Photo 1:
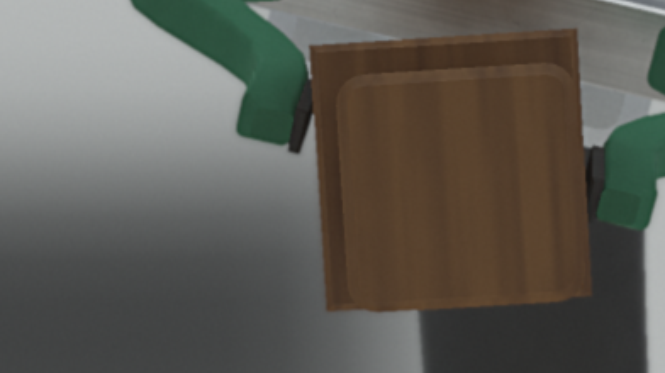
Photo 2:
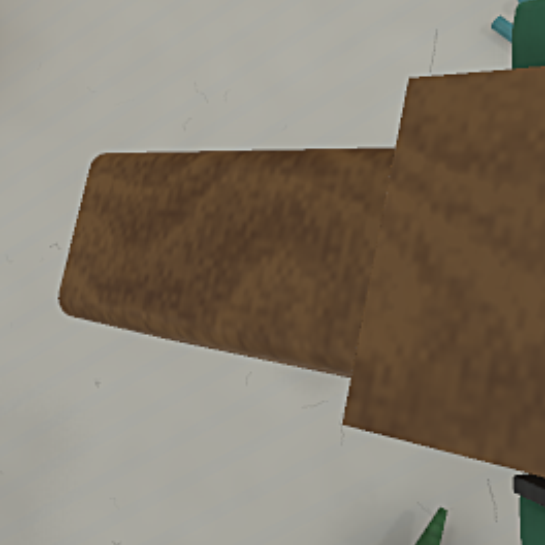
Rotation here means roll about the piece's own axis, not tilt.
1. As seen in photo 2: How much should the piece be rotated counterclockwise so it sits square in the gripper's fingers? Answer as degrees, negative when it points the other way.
17
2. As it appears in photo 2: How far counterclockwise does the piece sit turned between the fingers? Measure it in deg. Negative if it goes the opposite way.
-17
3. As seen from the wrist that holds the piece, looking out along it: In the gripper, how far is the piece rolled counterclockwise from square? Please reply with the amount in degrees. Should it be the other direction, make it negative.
-17
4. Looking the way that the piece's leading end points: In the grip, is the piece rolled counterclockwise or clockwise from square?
Clockwise
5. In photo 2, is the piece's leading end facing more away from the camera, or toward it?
Away
